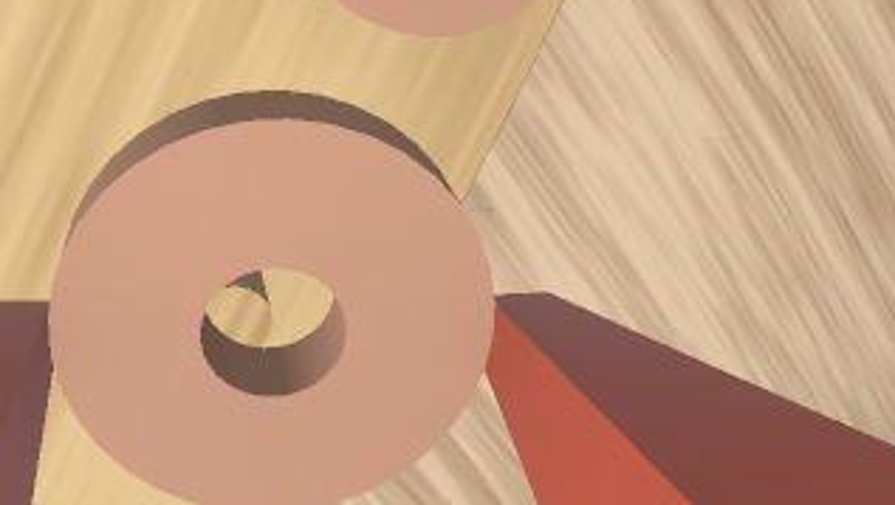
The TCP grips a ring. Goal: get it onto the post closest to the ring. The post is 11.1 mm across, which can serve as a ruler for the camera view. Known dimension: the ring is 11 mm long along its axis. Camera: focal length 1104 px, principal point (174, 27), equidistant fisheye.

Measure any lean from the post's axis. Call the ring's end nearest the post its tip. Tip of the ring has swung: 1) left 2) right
2
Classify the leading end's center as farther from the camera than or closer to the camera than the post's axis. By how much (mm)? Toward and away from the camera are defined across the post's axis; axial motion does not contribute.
16.6 mm closer
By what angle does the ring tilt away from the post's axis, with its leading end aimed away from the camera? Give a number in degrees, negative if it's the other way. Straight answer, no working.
-3
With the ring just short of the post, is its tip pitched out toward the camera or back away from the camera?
Out toward the camera
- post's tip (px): (233, 322)
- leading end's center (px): (268, 289)
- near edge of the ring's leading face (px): (231, 93)
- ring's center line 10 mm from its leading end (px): (273, 329)
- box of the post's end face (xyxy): [194, 286, 272, 357]
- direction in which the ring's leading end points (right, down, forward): [0.03, -0.21, 0.98]
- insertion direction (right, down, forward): [-0.01, -0.15, 0.99]
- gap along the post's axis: 29.3 mm
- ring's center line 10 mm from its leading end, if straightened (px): (277, 325)
